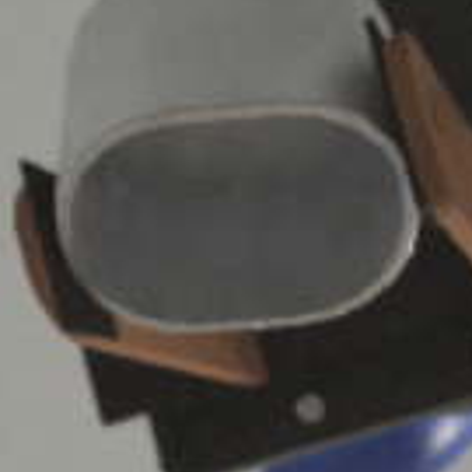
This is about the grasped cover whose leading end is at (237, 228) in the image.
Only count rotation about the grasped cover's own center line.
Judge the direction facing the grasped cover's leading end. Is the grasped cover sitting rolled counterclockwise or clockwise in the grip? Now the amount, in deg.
19 degrees clockwise
